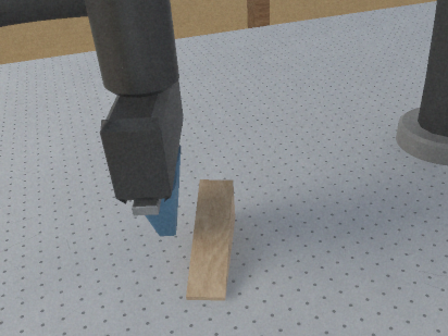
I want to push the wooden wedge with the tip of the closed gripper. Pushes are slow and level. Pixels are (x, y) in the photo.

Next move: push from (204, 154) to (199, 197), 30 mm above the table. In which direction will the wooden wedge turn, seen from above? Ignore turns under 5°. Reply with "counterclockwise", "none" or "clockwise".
counterclockwise

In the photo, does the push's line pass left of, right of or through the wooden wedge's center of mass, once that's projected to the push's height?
Left of it
